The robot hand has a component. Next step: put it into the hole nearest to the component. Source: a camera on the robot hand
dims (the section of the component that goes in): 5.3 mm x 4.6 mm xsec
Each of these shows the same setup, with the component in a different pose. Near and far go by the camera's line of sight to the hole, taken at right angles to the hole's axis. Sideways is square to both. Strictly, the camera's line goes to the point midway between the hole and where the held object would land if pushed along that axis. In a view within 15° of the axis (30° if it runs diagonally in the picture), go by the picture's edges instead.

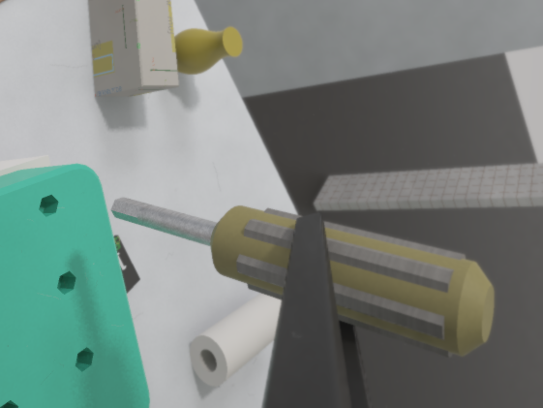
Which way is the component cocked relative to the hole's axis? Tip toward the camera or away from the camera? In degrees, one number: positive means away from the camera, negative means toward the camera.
-3.4
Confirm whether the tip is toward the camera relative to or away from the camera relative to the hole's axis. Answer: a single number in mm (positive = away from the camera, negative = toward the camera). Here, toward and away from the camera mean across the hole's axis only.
3.5
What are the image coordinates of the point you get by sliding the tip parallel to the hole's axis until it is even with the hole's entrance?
(60, 208)

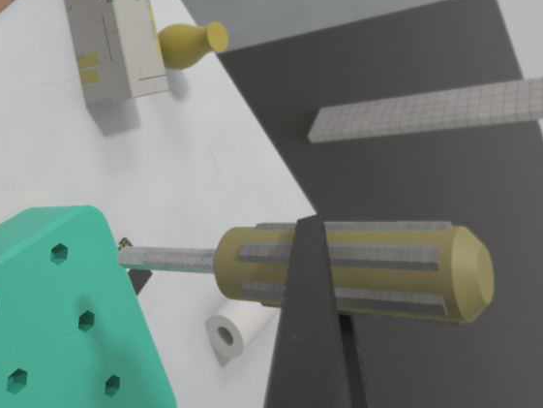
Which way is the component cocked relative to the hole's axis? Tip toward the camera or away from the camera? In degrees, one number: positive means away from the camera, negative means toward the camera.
0.0
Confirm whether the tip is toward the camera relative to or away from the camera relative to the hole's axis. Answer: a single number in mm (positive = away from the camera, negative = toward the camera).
0.0
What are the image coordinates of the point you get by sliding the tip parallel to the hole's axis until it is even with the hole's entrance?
(59, 254)

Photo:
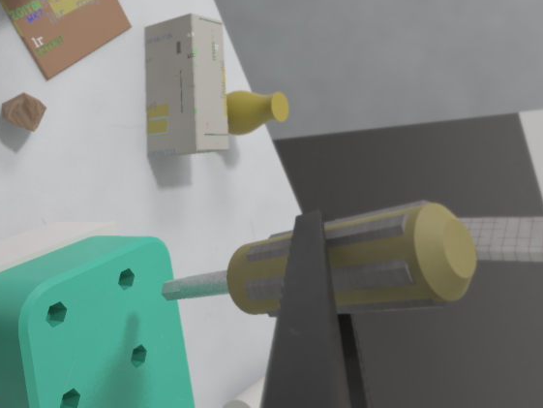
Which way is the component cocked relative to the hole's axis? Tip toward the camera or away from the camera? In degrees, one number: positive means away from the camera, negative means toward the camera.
14.8
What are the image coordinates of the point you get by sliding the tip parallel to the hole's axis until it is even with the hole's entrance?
(125, 286)

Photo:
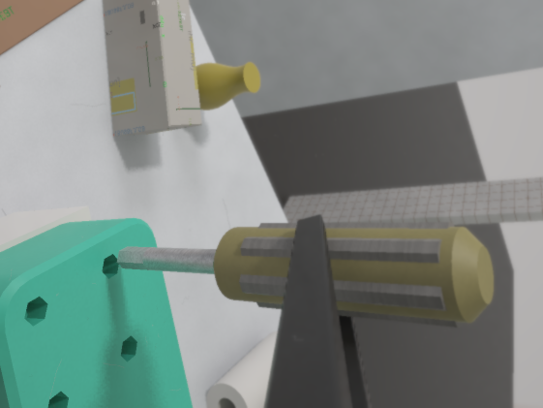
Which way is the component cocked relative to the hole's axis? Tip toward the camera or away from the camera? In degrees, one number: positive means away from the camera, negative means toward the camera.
4.8
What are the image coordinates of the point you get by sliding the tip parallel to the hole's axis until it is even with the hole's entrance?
(110, 257)

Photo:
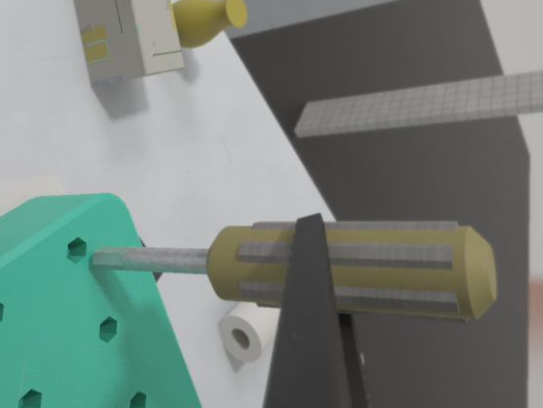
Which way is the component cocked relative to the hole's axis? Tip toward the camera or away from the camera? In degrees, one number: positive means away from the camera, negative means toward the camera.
-5.9
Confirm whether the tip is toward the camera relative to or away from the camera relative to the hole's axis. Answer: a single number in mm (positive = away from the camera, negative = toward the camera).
5.2
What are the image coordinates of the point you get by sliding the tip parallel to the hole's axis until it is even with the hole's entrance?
(94, 257)

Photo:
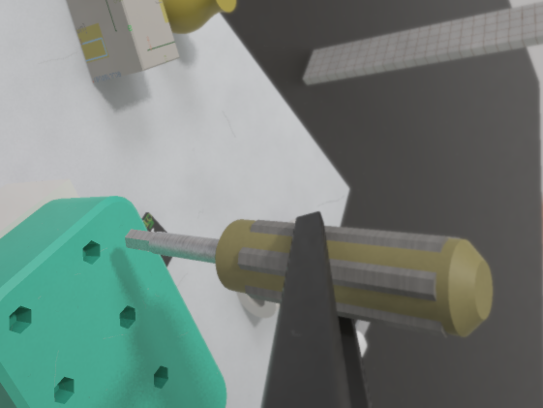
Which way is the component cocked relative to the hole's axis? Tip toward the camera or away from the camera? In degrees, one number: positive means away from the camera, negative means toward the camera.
1.8
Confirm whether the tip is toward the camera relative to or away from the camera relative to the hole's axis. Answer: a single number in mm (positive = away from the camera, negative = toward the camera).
4.0
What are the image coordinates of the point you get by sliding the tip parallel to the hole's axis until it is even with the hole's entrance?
(106, 238)

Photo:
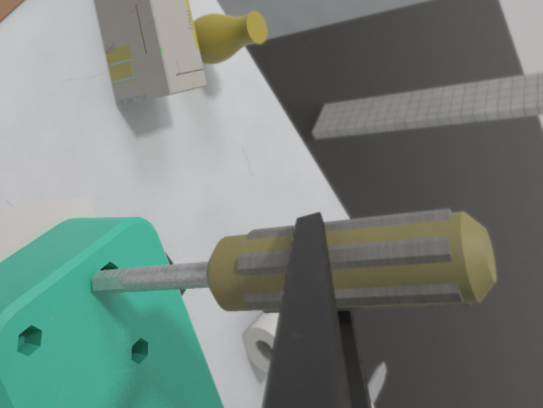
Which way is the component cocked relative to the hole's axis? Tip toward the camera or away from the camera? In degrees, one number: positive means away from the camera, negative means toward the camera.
-6.9
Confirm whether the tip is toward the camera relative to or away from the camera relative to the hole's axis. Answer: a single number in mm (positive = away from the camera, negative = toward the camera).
-3.1
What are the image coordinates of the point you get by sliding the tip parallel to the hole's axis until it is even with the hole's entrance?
(97, 282)

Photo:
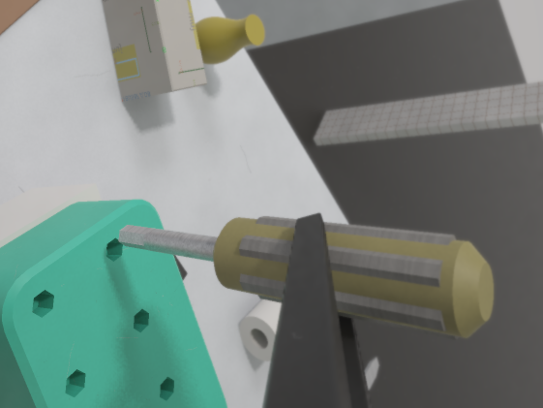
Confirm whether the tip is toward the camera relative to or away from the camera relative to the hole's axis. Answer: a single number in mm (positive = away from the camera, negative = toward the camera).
-4.3
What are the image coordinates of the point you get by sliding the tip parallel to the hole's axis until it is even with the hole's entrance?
(103, 235)
